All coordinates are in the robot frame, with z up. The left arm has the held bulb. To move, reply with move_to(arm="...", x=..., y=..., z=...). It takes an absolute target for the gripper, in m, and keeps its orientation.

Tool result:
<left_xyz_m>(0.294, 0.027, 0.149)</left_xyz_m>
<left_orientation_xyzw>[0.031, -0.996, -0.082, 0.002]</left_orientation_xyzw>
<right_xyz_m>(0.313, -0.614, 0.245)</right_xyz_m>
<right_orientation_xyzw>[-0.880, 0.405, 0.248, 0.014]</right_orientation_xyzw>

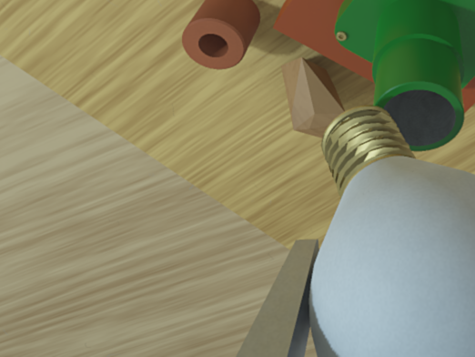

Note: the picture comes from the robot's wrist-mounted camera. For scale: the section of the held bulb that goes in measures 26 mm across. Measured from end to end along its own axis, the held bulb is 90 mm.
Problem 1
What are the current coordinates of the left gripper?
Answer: (0.294, 0.027, 0.149)
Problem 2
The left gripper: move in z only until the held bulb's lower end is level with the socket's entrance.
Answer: move_to(arm="left", x=0.294, y=0.027, z=0.140)
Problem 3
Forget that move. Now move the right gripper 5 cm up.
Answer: move_to(arm="right", x=0.313, y=-0.614, z=0.295)
